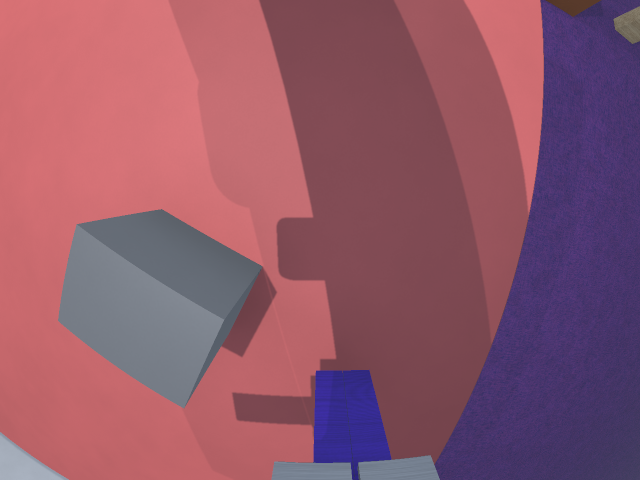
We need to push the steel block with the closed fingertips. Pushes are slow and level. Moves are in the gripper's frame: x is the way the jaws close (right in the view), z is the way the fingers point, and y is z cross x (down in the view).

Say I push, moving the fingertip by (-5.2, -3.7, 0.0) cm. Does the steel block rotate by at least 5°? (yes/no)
no

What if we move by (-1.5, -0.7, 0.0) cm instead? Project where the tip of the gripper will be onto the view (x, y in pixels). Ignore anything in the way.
(308, 373)

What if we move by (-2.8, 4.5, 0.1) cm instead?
(285, 447)

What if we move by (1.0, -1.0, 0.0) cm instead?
(365, 366)
